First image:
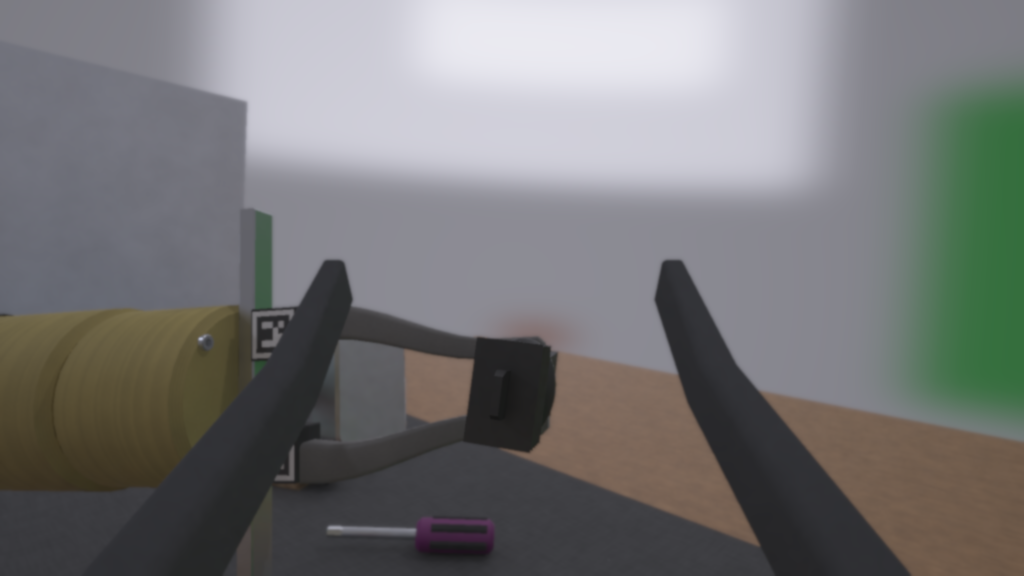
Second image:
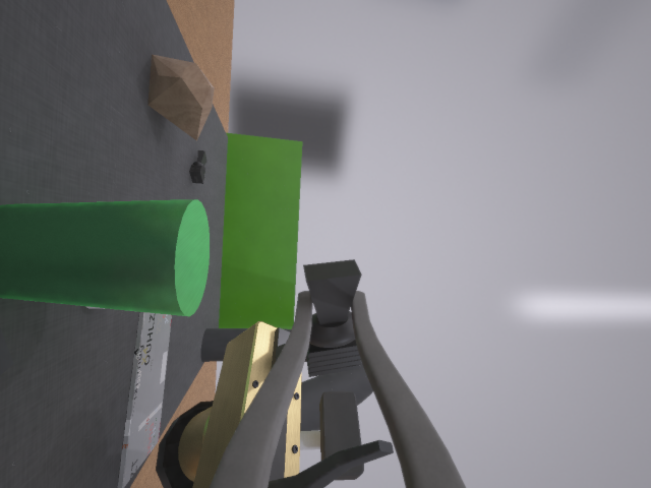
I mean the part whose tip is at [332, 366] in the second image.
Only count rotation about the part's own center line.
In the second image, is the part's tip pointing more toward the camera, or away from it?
Away
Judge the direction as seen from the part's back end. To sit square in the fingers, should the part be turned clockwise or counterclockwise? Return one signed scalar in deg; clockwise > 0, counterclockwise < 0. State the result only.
+10
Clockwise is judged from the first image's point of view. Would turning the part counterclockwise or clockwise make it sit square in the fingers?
Counterclockwise
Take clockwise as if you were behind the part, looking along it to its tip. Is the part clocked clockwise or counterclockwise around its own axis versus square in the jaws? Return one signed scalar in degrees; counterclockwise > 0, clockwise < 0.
+10
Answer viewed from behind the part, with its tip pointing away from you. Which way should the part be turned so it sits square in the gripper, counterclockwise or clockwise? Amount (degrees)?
10 deg clockwise
